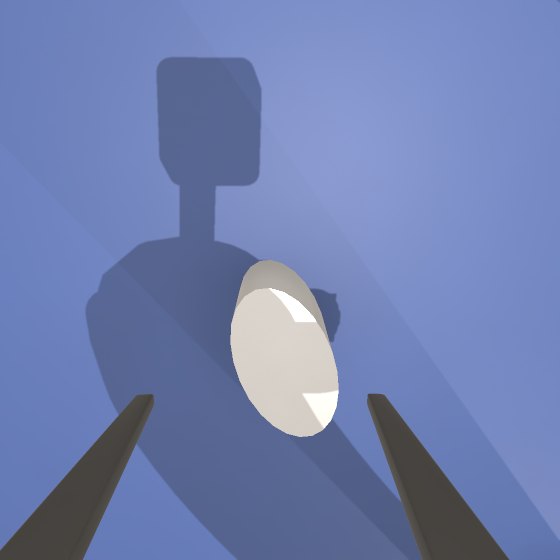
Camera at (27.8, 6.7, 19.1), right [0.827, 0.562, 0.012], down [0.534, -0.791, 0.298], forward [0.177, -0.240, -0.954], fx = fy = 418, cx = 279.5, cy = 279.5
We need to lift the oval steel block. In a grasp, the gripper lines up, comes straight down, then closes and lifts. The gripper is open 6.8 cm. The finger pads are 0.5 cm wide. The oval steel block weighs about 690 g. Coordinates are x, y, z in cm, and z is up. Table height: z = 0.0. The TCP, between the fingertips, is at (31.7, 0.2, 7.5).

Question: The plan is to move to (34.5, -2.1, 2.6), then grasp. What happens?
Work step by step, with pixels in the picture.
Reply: Open fingertips: (214, 403) and (363, 403)
Their height above the table: 2.6 cm
Way in: clear.
The fingers overlap it by 1.6 cm from their tips.
They meet a corner or a slope.
That's too steep for friction to hold.
Answer: It slips out as the fingers close.

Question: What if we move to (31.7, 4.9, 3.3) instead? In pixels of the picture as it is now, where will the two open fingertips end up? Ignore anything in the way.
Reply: (243, 250) and (417, 250)
